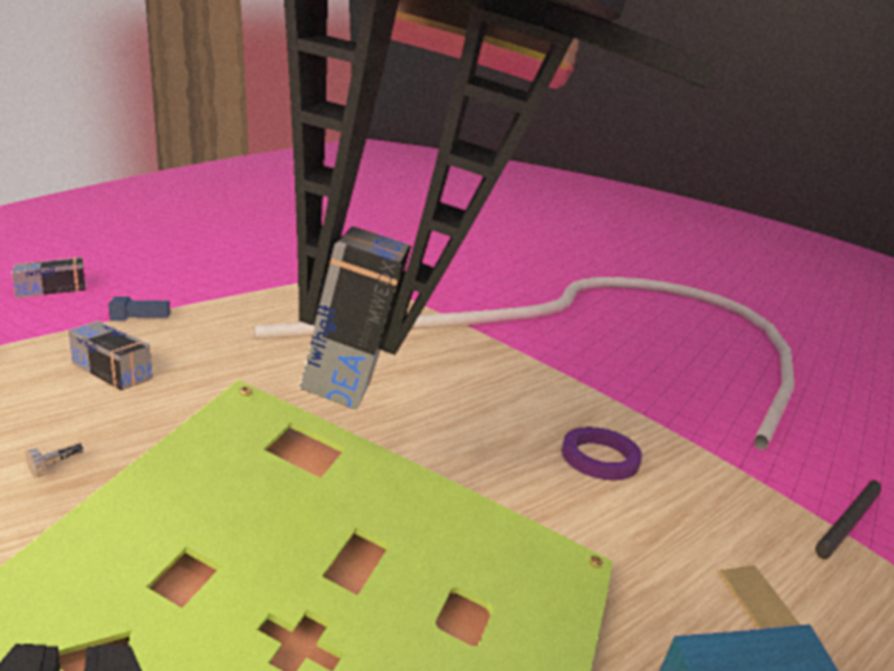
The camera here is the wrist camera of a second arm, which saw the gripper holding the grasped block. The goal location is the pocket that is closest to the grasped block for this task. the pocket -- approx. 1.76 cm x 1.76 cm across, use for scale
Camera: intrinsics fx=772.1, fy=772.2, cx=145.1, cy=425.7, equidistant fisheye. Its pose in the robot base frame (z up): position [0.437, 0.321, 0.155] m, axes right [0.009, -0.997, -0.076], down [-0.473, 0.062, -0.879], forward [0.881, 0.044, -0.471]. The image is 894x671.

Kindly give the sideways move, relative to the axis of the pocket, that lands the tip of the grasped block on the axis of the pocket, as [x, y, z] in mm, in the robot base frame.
[-0.8, 3.3, 0.5]
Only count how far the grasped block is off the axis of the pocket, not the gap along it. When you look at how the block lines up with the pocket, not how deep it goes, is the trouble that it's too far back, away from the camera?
Yes
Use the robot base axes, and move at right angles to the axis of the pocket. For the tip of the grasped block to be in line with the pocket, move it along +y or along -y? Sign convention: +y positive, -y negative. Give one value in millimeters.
+3.3
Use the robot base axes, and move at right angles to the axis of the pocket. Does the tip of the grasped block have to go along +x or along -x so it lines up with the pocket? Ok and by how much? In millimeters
0.8 mm -x
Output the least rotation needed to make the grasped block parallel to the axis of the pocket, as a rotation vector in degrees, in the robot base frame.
[0, 0, 0]
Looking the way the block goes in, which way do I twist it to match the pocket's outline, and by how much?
Clockwise, 8°
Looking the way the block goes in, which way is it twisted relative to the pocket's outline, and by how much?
Counterclockwise, 8°
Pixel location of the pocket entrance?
[305, 448]
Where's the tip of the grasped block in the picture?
[335, 386]
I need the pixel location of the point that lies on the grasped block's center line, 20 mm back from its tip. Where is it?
[354, 319]
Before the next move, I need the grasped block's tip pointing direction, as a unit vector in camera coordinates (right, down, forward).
[-0.12, 0.80, 0.58]
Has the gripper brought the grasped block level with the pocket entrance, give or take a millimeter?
No
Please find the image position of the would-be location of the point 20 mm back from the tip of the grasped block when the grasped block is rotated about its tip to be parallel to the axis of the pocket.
[354, 319]
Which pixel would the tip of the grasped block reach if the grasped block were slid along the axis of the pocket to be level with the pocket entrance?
[316, 448]
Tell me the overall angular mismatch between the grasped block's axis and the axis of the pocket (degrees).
0
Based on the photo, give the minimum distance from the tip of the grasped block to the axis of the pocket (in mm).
3.4
